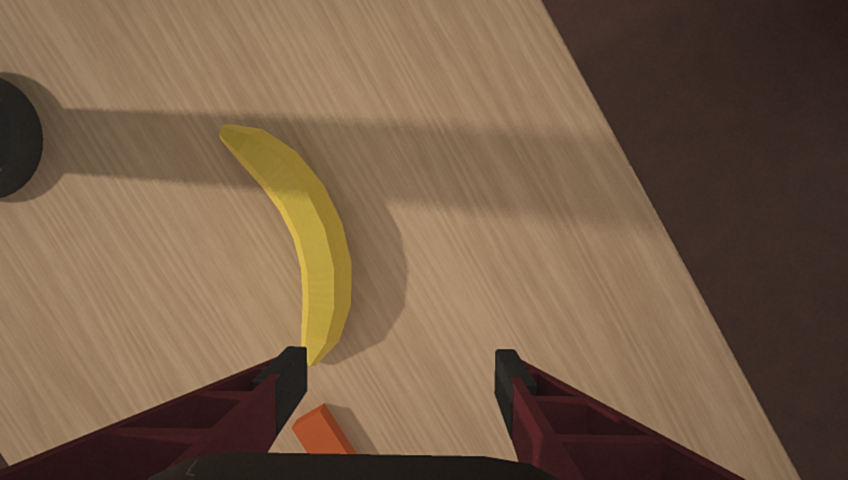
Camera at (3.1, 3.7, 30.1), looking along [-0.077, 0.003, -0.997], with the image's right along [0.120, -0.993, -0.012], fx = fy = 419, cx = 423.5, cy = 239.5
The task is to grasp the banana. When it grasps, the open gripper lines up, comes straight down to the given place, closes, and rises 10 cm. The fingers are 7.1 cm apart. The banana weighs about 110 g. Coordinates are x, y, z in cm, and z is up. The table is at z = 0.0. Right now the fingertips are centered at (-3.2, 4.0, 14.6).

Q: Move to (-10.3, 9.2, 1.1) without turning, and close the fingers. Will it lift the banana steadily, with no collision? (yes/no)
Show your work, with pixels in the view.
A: Open fingertips: (280, 384) and (379, 385)
Their height above the table: 1.1 cm
Way in: clear.
Between the pads: nothing. They close 0.8 cm to the side of it.
Answer: no
